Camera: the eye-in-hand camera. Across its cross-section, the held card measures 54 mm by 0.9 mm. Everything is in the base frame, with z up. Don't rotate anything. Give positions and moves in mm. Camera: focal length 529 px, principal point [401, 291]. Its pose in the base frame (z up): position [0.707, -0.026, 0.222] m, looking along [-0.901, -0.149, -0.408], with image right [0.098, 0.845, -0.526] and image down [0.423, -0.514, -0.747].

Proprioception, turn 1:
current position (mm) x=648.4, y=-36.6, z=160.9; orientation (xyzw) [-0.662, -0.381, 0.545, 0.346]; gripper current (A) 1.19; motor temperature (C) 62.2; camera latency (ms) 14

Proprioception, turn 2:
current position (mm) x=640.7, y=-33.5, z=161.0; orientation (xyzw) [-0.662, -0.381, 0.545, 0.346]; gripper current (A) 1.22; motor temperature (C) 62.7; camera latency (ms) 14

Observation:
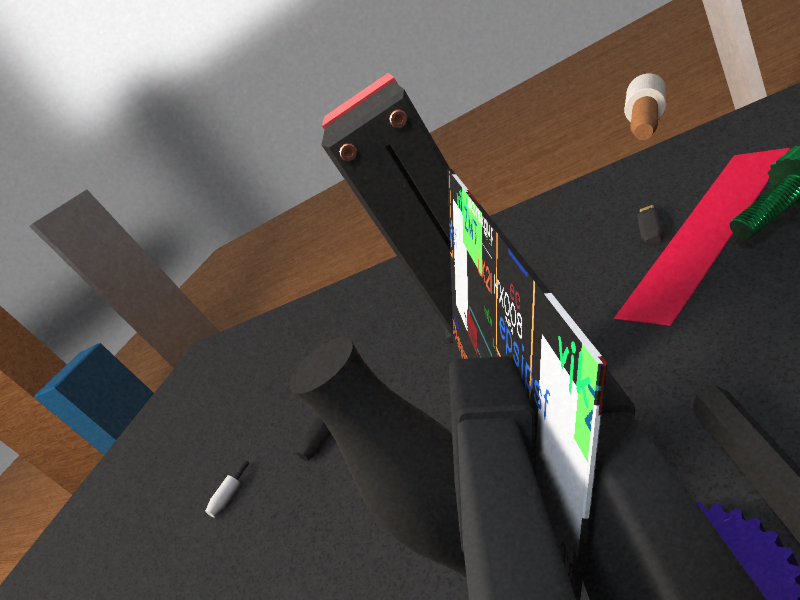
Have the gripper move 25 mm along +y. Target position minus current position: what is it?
x=0.0, y=25.0, z=0.0
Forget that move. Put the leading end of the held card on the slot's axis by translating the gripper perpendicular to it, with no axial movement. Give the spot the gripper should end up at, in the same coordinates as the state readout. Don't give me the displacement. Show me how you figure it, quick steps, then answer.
Now at x=640.7, y=-33.5, z=161.0
Move by x=0.0, y=2.2, z=4.2
x: 640.7 + 0.0 = 640.7
y: -33.5 + 2.2 = -31.3
z: 161.0 + 4.2 = 165.2
Answer: x=640.7, y=-31.3, z=165.2
